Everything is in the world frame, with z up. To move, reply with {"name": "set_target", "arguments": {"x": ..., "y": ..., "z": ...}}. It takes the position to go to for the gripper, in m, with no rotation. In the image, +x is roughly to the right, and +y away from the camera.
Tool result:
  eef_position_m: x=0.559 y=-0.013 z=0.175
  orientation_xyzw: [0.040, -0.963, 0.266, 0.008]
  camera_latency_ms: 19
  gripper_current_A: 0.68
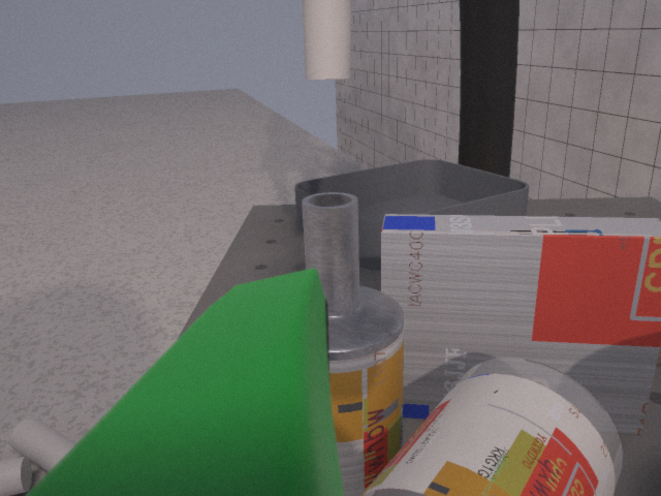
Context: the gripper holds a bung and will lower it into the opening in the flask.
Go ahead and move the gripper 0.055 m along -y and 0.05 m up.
{"name": "set_target", "arguments": {"x": 0.559, "y": -0.068, "z": 0.225}}
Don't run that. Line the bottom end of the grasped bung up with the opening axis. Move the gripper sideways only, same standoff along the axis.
{"name": "set_target", "arguments": {"x": 0.559, "y": -0.007, "z": 0.175}}
